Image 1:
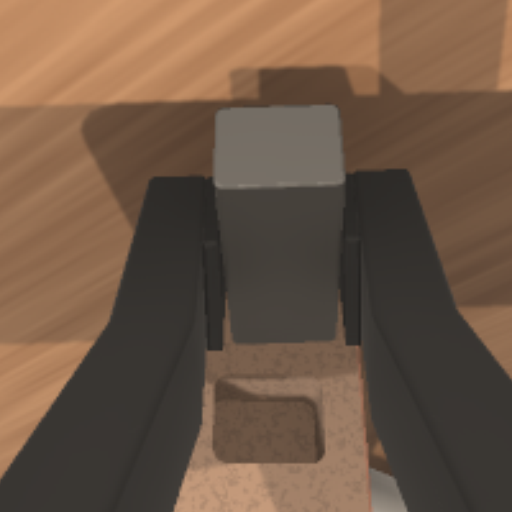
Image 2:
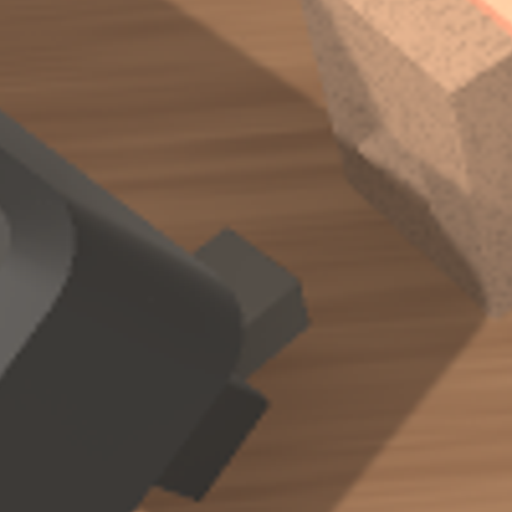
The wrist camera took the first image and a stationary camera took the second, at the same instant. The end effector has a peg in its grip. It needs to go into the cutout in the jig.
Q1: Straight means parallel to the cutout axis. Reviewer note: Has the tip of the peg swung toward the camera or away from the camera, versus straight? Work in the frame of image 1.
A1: The tip has swung 4° away from the camera.
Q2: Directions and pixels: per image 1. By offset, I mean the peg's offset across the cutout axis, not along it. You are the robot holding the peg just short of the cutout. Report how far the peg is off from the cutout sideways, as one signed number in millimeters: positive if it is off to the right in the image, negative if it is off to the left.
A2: -2.1 mm
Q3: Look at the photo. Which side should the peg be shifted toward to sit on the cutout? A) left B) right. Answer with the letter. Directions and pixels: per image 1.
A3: B
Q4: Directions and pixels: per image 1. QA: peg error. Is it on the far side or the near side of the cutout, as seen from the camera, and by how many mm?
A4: Far side, 8.0 mm
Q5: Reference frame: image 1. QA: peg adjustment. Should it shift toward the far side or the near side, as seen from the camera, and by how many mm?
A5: Near side, 8.0 mm
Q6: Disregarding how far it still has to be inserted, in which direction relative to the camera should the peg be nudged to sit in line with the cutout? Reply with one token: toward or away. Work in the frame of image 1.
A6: toward
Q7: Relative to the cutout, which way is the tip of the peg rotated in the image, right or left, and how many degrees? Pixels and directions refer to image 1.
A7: Right, 6 degrees
